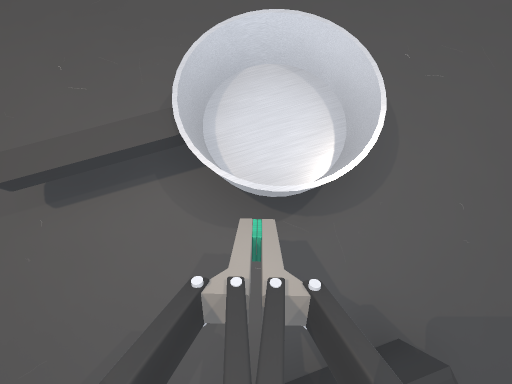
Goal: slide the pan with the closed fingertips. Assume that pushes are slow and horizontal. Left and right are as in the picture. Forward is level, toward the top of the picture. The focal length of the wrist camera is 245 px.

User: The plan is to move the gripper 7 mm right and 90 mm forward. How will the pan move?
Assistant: It slides along with almost no turn.

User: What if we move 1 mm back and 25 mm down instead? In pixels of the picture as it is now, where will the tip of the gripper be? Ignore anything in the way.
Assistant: (257, 237)

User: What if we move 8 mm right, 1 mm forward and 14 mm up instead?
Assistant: (272, 226)
